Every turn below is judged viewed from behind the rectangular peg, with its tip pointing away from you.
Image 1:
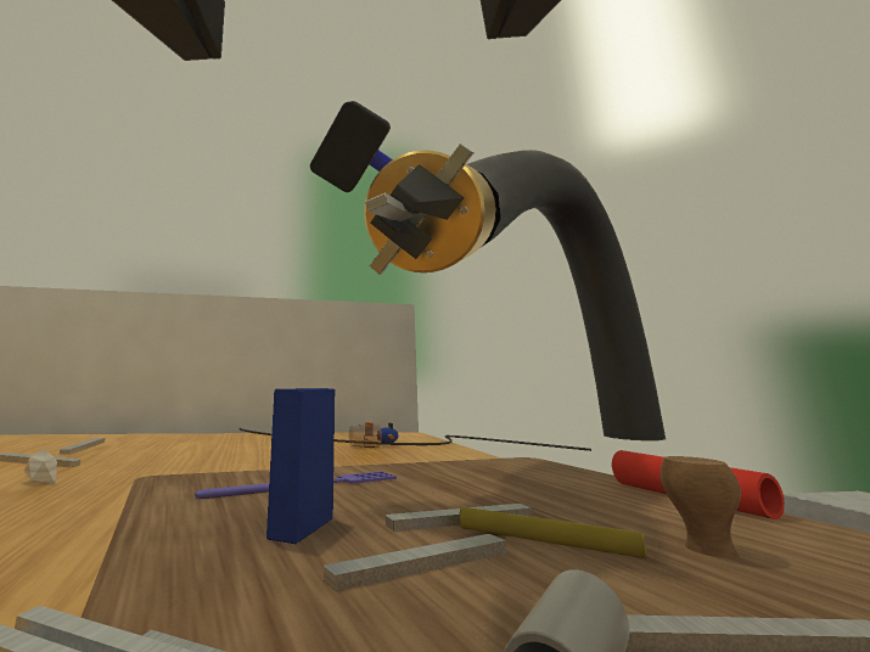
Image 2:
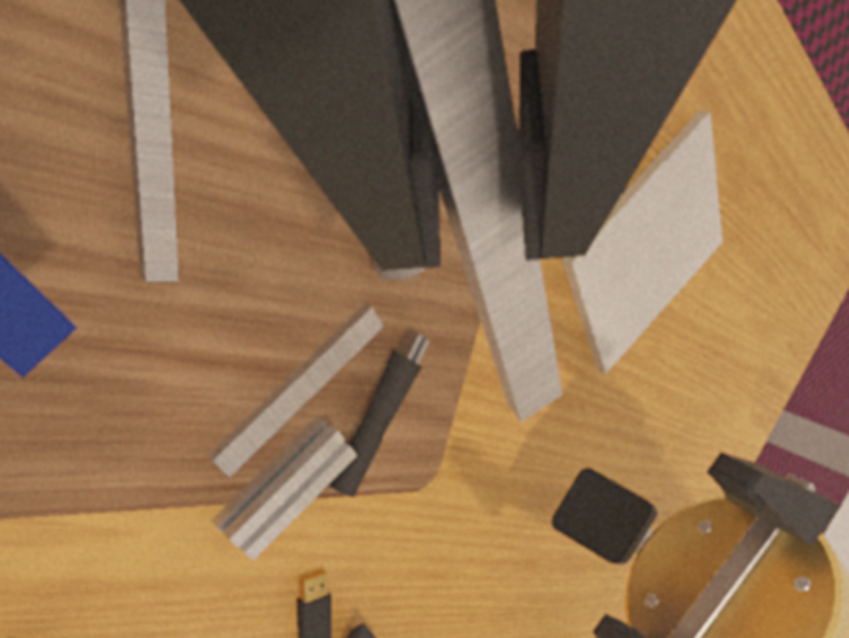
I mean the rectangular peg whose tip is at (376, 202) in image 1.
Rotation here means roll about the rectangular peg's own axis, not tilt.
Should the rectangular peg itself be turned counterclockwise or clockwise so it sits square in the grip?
Clockwise
